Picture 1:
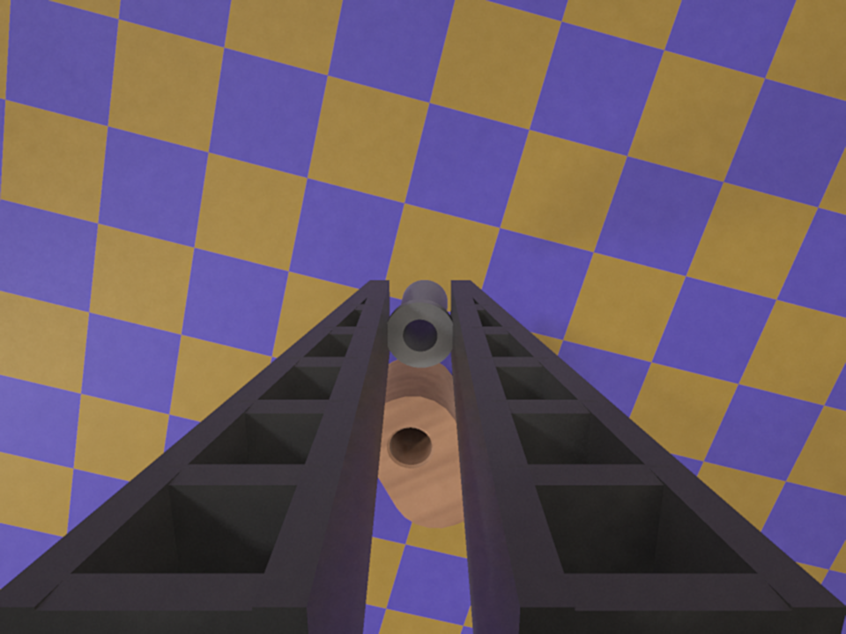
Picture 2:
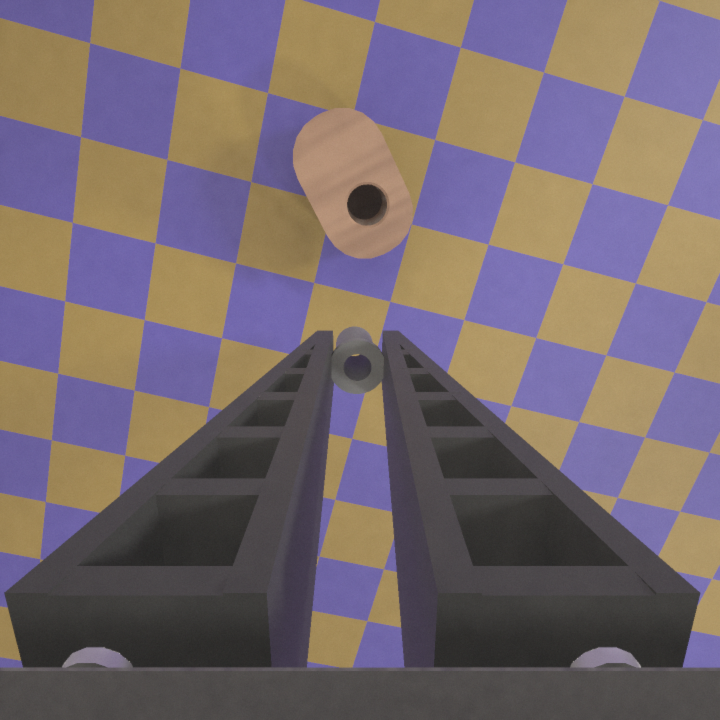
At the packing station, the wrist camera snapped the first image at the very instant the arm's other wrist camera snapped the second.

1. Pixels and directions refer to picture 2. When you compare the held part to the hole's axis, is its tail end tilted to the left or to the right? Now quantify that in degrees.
right, 1 degree
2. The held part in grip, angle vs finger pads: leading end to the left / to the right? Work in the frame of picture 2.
left
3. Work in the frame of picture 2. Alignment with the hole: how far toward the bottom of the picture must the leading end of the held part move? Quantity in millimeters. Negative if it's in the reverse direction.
-37.3
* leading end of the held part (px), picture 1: (424,301)
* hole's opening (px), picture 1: (410,447)
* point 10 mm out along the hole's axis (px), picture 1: (408,469)
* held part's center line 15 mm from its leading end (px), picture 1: (421,325)
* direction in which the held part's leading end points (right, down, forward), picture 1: [0.05, -0.34, 0.94]
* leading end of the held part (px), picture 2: (354,344)
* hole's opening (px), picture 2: (367,205)
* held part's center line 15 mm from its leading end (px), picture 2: (356,360)
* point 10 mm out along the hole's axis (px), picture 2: (368,207)
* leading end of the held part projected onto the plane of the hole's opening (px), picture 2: (354,343)
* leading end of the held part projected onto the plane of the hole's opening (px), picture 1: (424,301)
